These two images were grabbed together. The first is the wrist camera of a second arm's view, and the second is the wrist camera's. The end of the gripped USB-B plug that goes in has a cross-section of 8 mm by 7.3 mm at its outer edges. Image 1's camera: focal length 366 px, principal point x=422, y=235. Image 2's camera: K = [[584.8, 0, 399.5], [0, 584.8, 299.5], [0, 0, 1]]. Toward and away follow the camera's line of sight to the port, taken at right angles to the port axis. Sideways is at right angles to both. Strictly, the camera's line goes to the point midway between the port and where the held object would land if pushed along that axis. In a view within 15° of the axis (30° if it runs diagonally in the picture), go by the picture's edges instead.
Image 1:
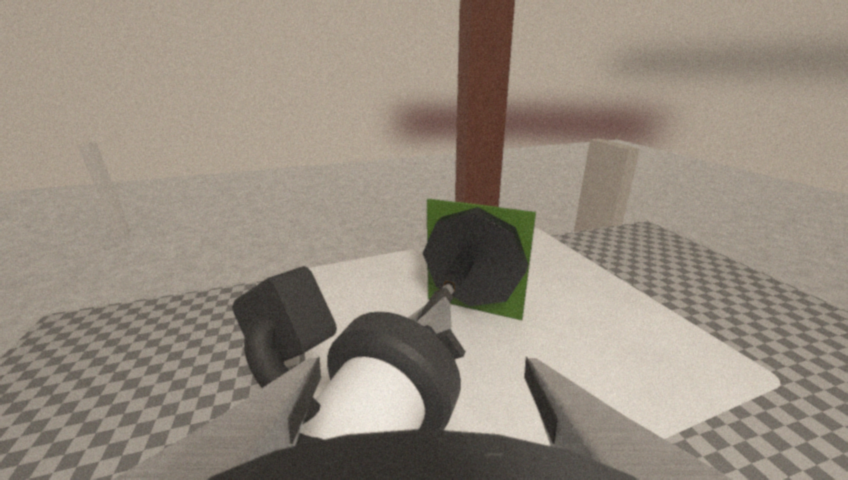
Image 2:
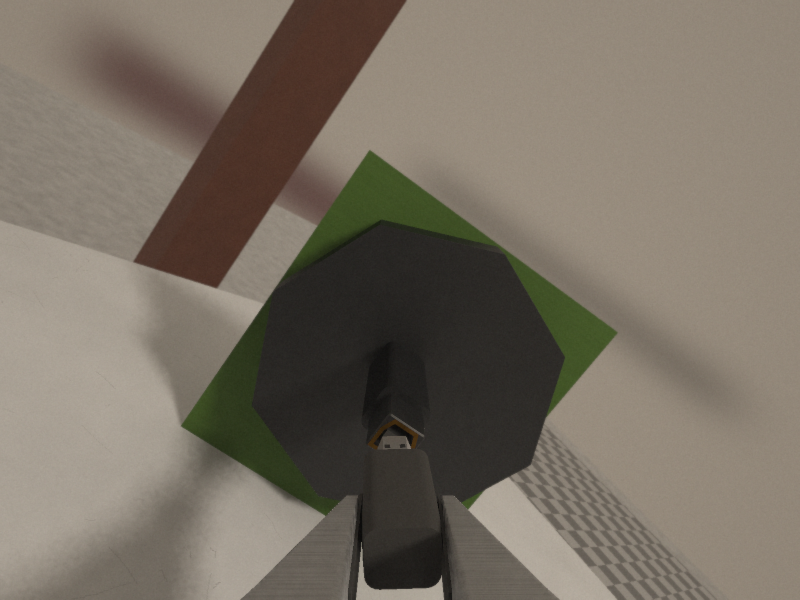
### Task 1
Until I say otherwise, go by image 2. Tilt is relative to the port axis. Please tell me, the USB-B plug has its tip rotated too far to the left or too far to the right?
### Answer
Too far to the left.
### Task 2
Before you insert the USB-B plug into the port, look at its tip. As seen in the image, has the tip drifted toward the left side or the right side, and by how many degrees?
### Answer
The left side, 3 degrees
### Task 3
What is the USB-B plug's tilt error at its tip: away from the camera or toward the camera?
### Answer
The tip is off by 2° away from the camera.
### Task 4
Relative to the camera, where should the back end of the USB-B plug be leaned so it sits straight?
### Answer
Away from the camera
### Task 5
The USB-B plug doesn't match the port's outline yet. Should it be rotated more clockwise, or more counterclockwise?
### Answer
It should be rotated more clockwise.
